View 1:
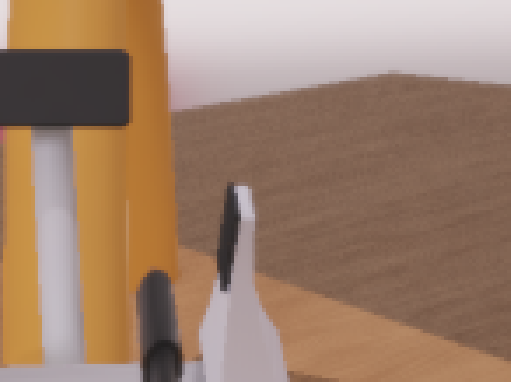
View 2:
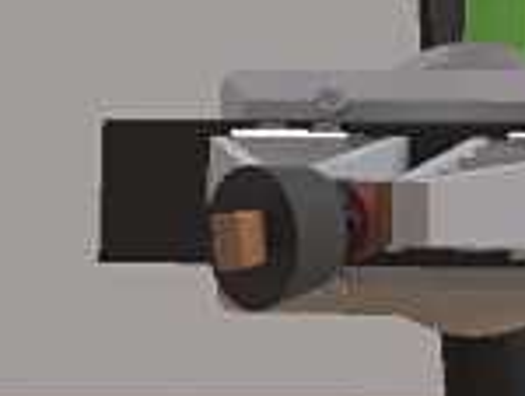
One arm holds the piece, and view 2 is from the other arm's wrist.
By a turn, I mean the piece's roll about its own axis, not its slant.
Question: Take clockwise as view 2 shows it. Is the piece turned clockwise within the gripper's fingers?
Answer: no

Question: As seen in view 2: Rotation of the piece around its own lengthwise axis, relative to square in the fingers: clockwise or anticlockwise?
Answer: anticlockwise
